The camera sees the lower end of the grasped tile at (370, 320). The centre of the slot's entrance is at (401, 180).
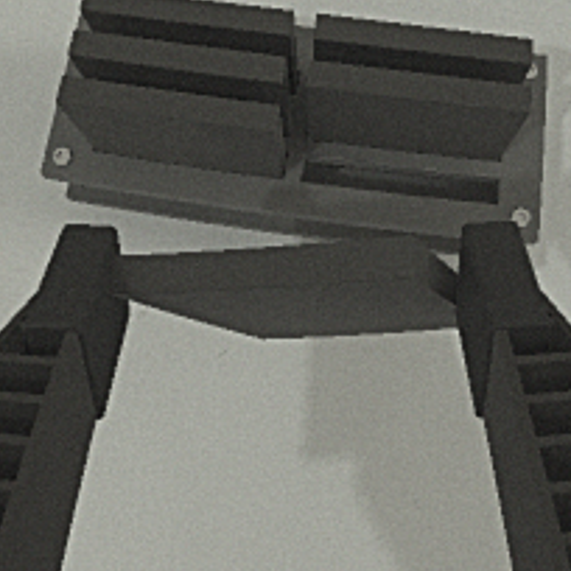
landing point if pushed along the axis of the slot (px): (364, 330)

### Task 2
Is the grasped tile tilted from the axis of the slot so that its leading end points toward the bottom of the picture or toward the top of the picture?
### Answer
down
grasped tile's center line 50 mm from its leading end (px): (283, 283)
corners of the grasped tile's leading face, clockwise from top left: (263, 311), (485, 295), (487, 325), (262, 339)

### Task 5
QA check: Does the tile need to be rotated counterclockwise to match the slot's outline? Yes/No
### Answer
No

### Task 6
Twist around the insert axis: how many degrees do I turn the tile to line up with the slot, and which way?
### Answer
8.4°, clockwise

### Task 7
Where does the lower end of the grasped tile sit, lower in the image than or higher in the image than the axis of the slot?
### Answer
lower

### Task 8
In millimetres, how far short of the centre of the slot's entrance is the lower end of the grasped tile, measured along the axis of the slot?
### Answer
Unclear from this far: about 17 to 41 mm. A closer look would settle it.
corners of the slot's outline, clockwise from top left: (304, 155), (499, 177), (497, 204), (300, 181)
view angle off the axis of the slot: 15.3 deg
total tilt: 19.7 deg
